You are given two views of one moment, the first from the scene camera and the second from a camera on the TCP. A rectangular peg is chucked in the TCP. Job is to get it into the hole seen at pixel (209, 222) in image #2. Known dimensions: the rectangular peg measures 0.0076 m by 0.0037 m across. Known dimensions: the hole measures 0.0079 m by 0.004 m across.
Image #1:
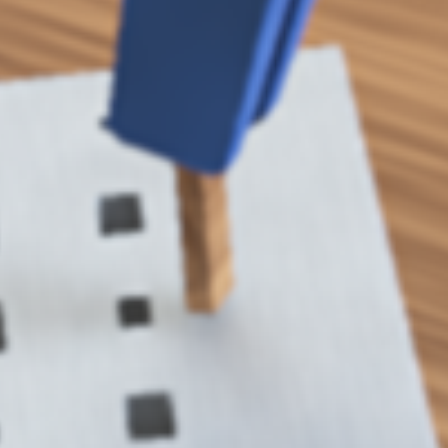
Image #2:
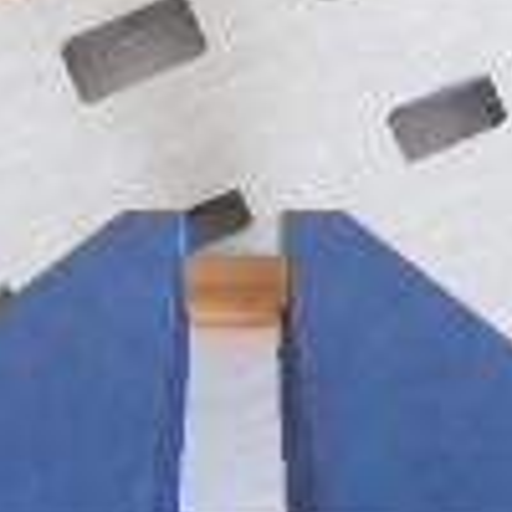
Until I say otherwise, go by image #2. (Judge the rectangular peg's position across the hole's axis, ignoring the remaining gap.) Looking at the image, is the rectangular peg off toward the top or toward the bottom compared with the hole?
It's off toward the bottom of the image.

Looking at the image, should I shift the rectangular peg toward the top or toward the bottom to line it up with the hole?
Shift it toward the top of the image.

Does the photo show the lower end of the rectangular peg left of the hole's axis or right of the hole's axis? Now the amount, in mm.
Right, 2.4 mm

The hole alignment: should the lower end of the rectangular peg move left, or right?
Left

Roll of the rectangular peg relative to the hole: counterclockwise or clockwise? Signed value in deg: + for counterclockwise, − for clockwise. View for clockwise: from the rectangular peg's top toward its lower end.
-24

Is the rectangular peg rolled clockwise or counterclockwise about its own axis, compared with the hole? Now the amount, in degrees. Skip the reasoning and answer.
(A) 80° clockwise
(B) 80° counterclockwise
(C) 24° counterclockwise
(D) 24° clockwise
D
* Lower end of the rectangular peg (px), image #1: (210, 299)
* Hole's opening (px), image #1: (134, 311)
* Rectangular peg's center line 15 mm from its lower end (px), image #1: (200, 183)
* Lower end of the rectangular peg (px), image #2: (233, 312)
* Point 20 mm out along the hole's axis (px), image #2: (207, 203)
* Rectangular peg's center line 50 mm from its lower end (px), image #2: (233, 282)
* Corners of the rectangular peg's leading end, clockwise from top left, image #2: (194, 292), (273, 292), (273, 331), (193, 331)
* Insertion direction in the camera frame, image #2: [-0.04, 0.20, 0.98]
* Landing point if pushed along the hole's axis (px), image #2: (233, 312)
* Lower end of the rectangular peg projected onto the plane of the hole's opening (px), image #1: (211, 309)
